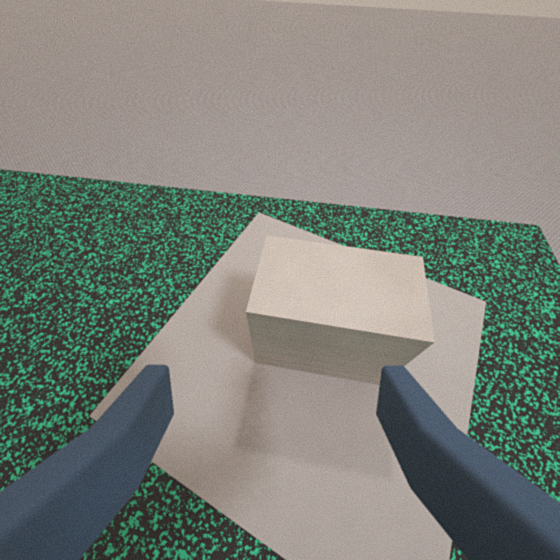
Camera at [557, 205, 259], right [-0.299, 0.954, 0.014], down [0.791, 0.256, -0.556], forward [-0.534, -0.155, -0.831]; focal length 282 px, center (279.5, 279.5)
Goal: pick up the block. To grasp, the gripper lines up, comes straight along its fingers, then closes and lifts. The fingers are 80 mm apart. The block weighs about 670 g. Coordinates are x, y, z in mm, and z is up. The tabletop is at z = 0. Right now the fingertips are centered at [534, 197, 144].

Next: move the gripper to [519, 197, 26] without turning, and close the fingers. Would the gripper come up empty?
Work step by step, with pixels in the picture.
Open fingertips: [228, 406] and [333, 406]
Their height above the table: 26 mm
Way in: clear.
Between the pads: nothing. They close 31 mm short of it.
Answer: Yes.

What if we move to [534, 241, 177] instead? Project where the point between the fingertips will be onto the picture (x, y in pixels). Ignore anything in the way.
[432, 415]

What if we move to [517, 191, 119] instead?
[274, 365]

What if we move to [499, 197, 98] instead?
[293, 350]

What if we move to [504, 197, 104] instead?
[292, 354]
